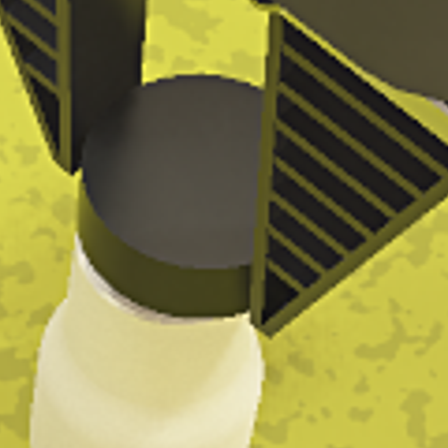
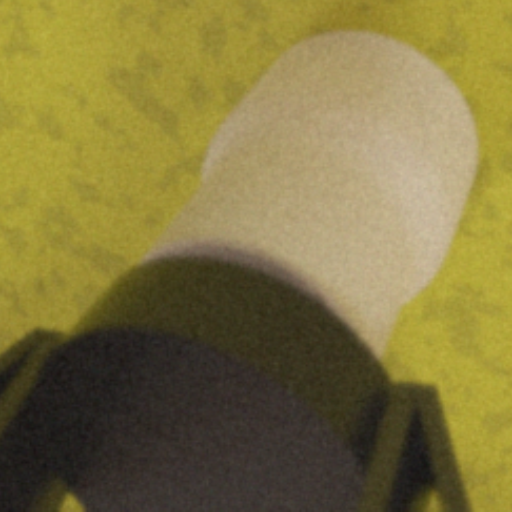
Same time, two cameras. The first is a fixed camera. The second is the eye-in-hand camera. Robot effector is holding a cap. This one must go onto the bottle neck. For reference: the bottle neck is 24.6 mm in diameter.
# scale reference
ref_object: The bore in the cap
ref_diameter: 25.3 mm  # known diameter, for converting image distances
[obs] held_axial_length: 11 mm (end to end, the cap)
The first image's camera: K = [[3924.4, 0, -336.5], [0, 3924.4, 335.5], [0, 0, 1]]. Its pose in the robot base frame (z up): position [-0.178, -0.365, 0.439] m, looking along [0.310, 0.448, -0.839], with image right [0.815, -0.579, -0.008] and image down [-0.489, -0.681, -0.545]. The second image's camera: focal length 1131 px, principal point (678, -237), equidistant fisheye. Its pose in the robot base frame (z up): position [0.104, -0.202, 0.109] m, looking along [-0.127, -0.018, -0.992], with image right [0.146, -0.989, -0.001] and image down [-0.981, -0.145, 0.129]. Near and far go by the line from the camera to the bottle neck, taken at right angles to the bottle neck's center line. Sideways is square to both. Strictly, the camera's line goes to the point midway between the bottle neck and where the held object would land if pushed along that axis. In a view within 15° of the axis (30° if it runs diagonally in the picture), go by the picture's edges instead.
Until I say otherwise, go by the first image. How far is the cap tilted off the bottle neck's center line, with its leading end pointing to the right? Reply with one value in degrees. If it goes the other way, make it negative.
1

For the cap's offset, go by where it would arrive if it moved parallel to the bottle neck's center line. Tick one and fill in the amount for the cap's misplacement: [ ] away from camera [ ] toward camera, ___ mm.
Toward camera, 1 mm

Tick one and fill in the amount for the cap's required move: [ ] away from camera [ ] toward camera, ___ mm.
Away from camera, 1 mm
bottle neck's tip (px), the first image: (172, 242)
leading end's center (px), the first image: (195, 222)
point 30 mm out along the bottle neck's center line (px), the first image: (197, 101)
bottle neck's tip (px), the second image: (240, 350)
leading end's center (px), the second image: (242, 396)
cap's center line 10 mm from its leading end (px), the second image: (200, 467)
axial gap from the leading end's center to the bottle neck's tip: 7 mm
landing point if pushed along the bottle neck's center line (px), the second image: (266, 352)
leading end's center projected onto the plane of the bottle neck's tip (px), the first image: (189, 253)

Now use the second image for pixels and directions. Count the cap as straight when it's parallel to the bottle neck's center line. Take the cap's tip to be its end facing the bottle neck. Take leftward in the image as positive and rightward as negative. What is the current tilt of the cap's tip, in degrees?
-2°
